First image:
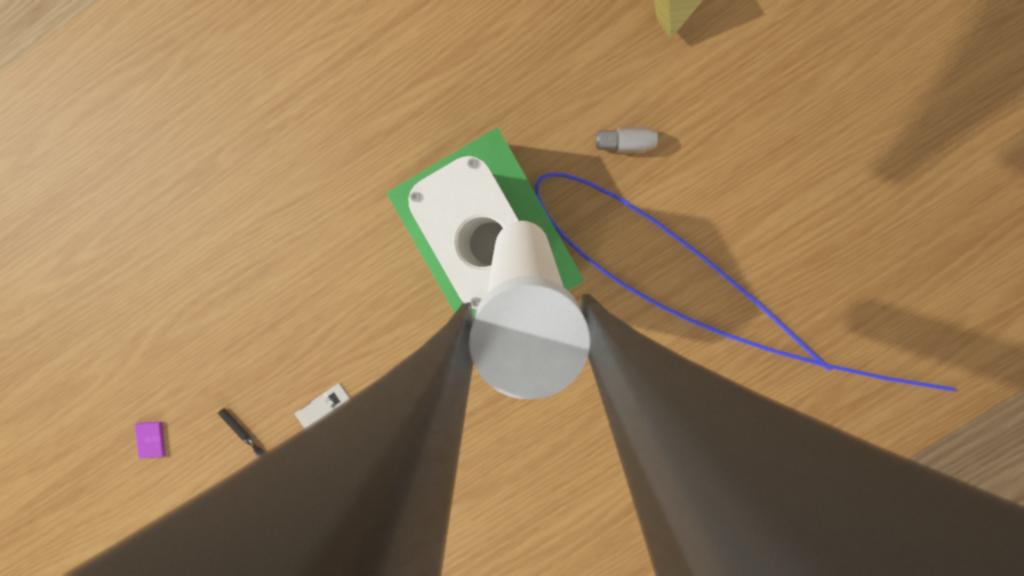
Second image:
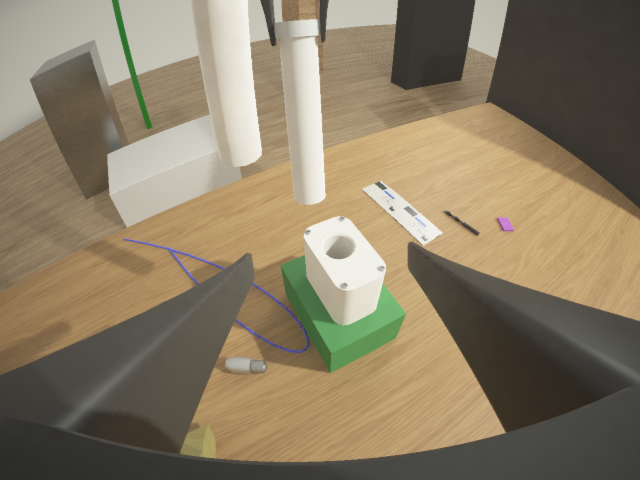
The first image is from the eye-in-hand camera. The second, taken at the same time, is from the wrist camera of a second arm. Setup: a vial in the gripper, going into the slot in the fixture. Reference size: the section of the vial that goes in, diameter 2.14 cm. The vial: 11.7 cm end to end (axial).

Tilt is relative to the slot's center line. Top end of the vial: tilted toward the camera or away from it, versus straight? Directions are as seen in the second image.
Away

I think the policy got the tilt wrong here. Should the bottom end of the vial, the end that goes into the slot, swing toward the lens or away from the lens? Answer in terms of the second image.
away

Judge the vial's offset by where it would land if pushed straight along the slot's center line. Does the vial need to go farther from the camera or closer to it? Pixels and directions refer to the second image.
Closer to the camera, by 3.7 mm.

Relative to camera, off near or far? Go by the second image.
Far

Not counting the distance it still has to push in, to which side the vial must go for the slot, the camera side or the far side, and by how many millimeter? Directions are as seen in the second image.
To the camera side, 3.7 mm.

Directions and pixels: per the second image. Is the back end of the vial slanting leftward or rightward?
It slants leftward.

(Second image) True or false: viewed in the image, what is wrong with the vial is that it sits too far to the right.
False
